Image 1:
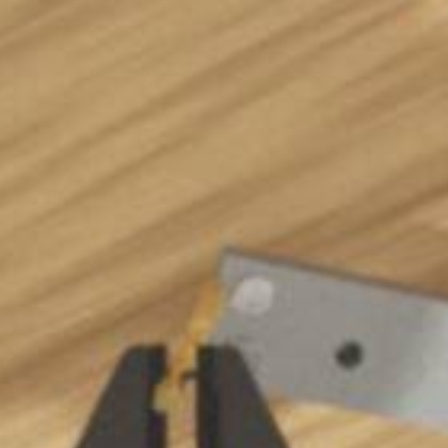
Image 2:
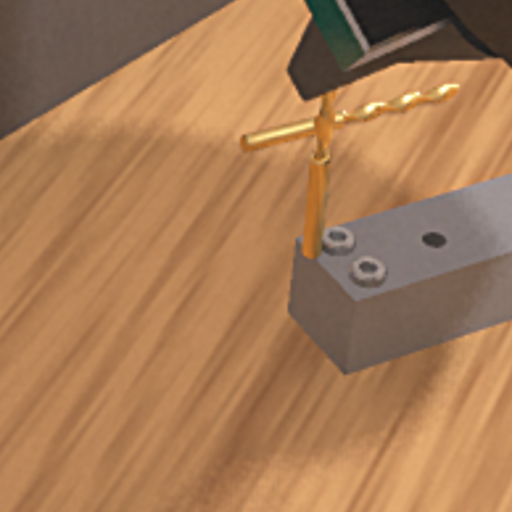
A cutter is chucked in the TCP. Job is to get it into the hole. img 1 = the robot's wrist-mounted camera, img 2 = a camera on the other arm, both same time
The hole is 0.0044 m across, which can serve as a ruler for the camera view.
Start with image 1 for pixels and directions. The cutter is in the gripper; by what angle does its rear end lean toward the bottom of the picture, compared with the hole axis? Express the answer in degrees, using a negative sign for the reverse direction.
5
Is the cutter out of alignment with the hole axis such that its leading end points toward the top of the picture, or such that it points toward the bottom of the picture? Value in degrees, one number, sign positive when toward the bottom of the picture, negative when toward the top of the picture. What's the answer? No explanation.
-5
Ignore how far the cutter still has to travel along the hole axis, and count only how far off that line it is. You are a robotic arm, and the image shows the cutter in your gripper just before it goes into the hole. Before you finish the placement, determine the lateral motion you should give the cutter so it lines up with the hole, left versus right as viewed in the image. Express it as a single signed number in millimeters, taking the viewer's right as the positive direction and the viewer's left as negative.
+20.4 mm
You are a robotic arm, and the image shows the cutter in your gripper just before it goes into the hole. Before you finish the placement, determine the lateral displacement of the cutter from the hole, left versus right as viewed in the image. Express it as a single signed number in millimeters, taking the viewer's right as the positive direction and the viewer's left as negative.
-20.4 mm
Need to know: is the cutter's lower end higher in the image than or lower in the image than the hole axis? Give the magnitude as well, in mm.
Higher, 10.3 mm
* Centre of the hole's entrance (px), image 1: (349, 355)
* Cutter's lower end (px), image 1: (218, 289)
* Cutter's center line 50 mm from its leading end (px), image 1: (170, 399)
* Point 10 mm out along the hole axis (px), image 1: (360, 369)
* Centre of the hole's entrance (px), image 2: (434, 239)
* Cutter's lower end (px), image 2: (312, 252)
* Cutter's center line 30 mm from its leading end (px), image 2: (324, 124)
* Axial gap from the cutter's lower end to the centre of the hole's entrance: 0.4 mm
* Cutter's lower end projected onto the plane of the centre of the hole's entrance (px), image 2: (311, 254)
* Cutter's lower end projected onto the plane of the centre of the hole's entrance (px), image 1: (218, 289)
